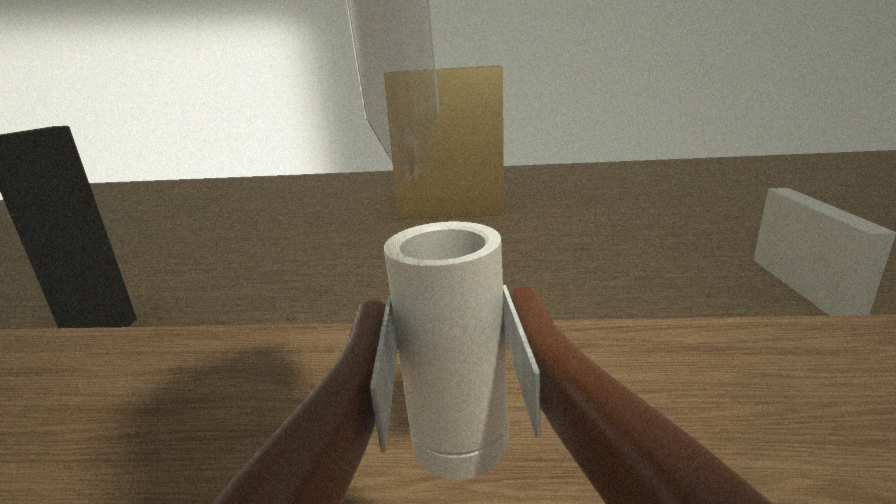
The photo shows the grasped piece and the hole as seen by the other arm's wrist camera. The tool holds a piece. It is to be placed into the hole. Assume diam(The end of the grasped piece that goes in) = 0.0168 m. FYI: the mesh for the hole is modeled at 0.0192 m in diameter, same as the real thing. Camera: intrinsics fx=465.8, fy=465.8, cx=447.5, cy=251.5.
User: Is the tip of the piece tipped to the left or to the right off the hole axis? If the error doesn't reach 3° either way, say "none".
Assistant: none
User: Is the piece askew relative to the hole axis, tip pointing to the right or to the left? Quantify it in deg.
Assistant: 1° right
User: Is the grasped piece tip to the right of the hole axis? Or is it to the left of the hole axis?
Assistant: Left
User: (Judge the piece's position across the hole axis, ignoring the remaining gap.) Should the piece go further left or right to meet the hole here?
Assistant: right
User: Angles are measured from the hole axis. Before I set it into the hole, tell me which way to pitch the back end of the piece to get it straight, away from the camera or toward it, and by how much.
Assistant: Away from the camera by 4°
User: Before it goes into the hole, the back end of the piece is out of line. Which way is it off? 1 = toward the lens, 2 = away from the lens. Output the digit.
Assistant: 1
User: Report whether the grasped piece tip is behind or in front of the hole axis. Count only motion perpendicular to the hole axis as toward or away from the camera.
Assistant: Behind
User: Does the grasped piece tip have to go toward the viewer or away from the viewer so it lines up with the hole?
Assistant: Toward
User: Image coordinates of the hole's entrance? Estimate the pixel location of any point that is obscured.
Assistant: [442, 241]
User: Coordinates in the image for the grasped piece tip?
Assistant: [410, 177]
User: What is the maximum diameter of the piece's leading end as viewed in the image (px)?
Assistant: 17
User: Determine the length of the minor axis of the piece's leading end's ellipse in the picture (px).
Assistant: 5
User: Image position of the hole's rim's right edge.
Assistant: [485, 236]
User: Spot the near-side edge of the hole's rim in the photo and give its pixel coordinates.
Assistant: [445, 258]
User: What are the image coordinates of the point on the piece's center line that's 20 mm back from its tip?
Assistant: [399, 90]
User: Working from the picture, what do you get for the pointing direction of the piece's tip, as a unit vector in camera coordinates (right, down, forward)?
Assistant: [0.09, 0.89, 0.46]
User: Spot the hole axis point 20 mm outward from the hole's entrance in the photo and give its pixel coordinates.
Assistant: [434, 150]
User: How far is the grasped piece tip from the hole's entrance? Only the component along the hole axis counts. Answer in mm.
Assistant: 11.5 mm
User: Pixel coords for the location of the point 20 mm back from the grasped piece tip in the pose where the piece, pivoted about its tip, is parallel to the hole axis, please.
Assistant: [400, 90]
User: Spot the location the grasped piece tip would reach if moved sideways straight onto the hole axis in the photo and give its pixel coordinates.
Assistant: [437, 190]
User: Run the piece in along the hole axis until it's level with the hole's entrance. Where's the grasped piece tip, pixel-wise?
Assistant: [415, 222]
